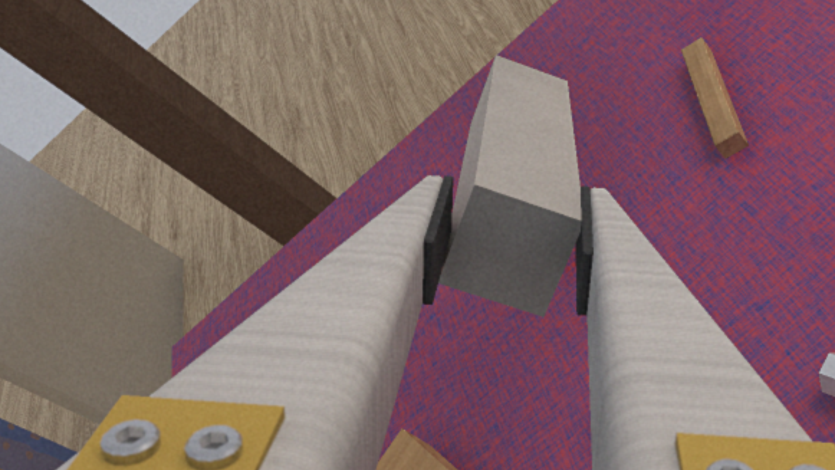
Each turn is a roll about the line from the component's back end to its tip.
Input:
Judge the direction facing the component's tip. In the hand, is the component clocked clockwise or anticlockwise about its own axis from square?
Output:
anticlockwise
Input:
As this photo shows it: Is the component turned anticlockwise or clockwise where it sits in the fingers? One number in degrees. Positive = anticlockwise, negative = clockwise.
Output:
-17
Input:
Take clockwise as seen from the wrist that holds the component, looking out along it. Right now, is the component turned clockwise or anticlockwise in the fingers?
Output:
clockwise
